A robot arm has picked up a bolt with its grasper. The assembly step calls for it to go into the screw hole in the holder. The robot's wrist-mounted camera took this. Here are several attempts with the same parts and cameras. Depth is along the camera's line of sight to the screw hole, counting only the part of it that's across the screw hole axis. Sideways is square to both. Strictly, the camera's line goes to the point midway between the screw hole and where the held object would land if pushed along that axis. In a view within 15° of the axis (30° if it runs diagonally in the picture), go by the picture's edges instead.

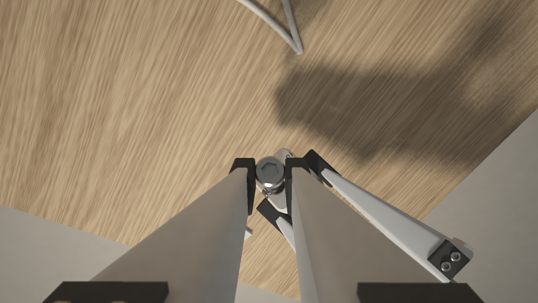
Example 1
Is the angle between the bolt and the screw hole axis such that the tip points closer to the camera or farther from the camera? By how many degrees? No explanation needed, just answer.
19° farther

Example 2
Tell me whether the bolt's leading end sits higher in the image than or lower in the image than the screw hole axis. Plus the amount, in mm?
2.2 mm lower

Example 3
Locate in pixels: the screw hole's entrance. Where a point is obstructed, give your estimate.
(276, 184)

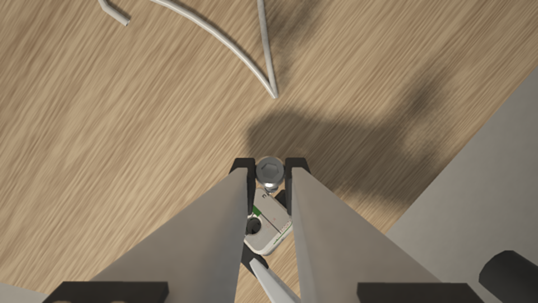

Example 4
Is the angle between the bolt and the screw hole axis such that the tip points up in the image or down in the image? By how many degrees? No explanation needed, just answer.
7° up

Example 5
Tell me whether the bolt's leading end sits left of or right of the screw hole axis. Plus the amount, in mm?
13.8 mm right

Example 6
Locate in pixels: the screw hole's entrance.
(252, 225)

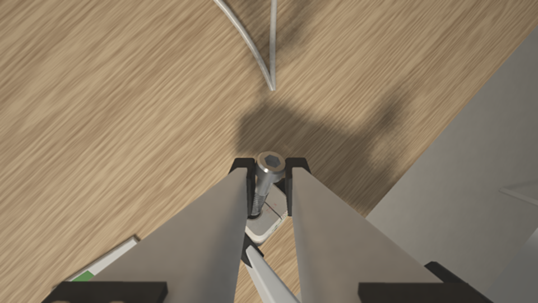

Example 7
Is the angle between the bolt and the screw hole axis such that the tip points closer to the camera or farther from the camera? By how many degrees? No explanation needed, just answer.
17° closer

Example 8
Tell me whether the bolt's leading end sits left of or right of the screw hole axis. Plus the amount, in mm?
0.3 mm right

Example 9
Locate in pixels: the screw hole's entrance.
(252, 209)

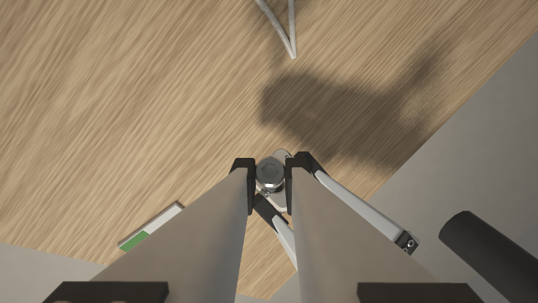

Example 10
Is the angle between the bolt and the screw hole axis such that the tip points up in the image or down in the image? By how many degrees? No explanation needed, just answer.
1° up

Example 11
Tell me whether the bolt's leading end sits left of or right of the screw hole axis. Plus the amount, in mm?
3.9 mm left

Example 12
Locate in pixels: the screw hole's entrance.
(276, 184)

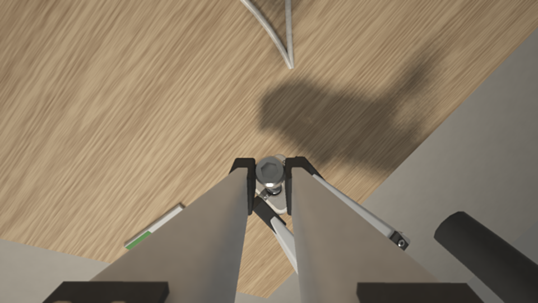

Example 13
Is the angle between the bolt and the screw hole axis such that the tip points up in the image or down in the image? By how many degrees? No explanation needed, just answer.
0°

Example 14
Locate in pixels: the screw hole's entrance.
(274, 187)

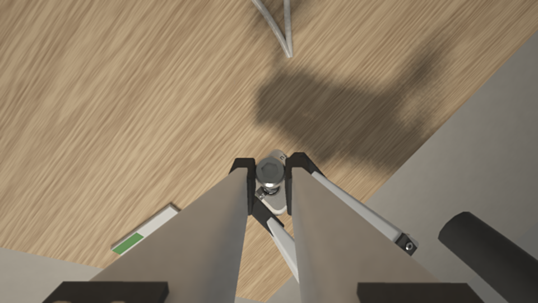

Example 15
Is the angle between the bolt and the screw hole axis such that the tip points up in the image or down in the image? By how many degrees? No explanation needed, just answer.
0°

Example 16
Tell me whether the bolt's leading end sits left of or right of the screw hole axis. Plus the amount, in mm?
0.0 mm

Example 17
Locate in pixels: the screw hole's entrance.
(271, 185)

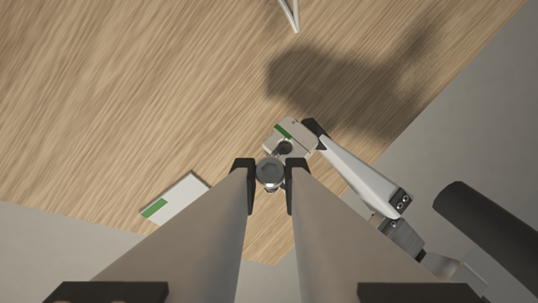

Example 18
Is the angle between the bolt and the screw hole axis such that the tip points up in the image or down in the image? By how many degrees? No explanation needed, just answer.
3° down

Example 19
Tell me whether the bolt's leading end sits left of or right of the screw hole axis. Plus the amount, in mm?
10.4 mm left

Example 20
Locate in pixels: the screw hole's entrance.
(285, 146)
